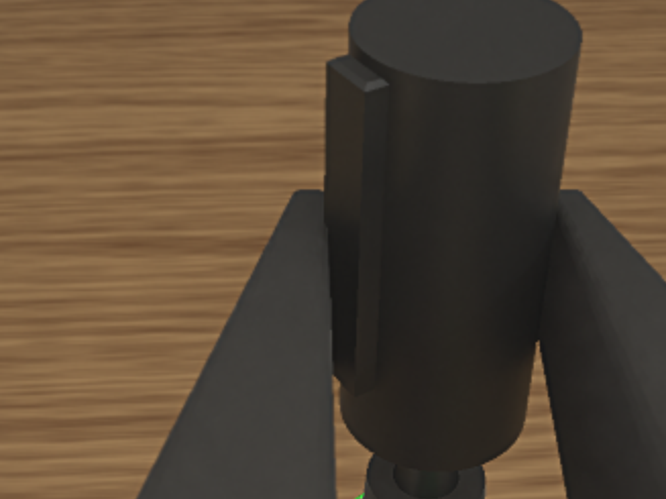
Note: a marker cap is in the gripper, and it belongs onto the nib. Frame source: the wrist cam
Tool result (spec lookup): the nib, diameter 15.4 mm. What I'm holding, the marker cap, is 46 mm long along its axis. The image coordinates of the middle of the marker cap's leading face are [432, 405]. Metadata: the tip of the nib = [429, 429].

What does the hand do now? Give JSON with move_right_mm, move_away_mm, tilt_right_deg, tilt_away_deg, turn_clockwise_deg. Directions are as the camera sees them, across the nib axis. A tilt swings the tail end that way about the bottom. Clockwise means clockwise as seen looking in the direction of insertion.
{"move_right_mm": 0.0, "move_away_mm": 0.5, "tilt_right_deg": 0, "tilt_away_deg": 0, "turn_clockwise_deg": 0}
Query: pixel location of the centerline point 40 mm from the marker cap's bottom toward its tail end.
[459, 84]
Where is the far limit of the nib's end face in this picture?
[430, 415]
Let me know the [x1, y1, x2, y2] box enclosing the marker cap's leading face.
[339, 345, 525, 473]
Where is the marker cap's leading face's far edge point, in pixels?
[437, 346]
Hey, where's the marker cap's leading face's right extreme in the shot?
[525, 414]
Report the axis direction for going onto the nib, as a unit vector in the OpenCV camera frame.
[0.00, 0.79, 0.61]
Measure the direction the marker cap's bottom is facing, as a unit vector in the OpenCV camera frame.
[0.00, 0.79, 0.61]
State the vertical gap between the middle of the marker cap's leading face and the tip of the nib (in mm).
4.0 mm
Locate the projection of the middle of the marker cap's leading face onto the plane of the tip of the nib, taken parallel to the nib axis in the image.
[429, 432]
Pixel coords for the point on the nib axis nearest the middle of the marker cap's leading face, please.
[431, 402]
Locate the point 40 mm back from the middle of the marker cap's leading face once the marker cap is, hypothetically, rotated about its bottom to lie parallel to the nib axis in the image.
[458, 84]
